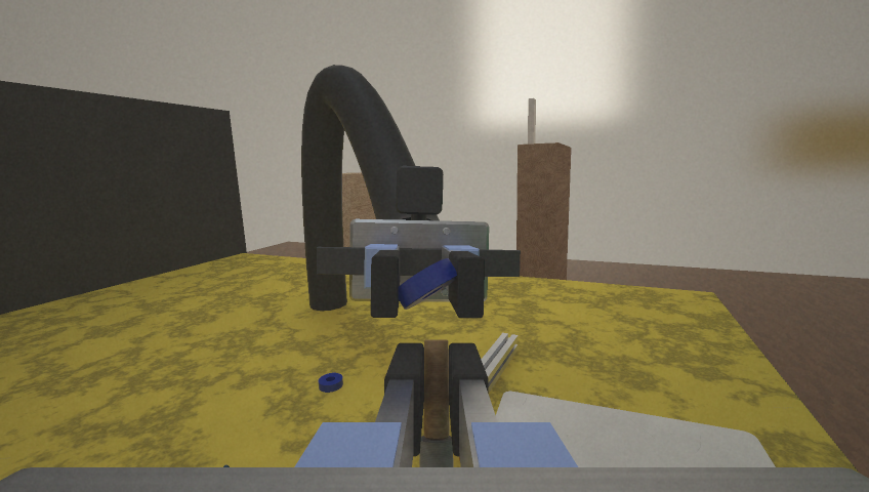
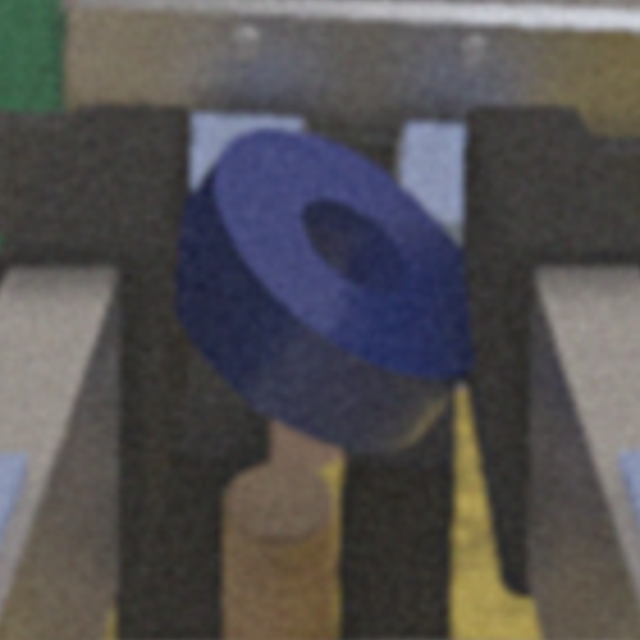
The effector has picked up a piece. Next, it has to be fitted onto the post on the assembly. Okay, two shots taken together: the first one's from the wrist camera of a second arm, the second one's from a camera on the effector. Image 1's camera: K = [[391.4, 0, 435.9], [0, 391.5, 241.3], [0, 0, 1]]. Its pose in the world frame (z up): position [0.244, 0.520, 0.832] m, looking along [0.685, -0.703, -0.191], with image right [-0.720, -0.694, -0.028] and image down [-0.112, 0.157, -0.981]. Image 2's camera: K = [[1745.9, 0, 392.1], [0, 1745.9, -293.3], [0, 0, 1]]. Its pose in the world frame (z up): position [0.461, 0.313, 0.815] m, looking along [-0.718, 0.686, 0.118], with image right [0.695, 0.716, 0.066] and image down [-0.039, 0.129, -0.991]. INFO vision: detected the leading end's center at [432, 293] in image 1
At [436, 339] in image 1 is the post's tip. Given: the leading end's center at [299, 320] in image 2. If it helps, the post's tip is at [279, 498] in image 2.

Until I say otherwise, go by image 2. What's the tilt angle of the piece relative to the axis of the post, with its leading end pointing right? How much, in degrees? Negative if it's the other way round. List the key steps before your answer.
Leading end at [299, 320]
10 mm back along its center line: [365, 231]
If it were straight, that would be at [299, 214]
The difference has a component of 66.1 px right
At about 12.56 px/mm, that's 66.1 / 12.56 = 5.3 mm
Its back end leans asin(5.3 / 10) = 32° that way, so its leading end points left
Answer: -32
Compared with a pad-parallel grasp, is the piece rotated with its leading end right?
no
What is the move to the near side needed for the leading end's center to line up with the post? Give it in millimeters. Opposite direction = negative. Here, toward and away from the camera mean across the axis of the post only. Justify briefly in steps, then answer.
Image 2: leading end at [299, 320], post at [279, 498]
Image 1: leading end at [432, 293], post at [436, 339]
Let g be the gap along the axis, d the offset away from image 2's camera, and s the offset to the right in image 2
s ≈ 1.6 mm
In image 2 it looks 13.2 mm out along the axis: 0.74 g + 0.68 d = 13.2
In image 1 it looks 18.4 mm out along the axis: 1.0 g = 18.4
Solving: g = 18.4 mm, d = -0.6 mm
Answer: -0.6
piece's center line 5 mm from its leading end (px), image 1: [426, 282]
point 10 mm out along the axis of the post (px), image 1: [436, 313]
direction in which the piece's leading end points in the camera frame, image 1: [0.53, 0.83, -0.18]
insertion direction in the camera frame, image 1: [0.00, 0.97, -0.24]
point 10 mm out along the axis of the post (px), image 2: [279, 401]
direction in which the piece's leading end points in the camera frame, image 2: [-0.54, 0.80, 0.26]
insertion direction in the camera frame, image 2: [-0.02, 0.95, 0.31]
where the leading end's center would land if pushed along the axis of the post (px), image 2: [298, 503]
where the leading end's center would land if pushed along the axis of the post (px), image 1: [432, 339]
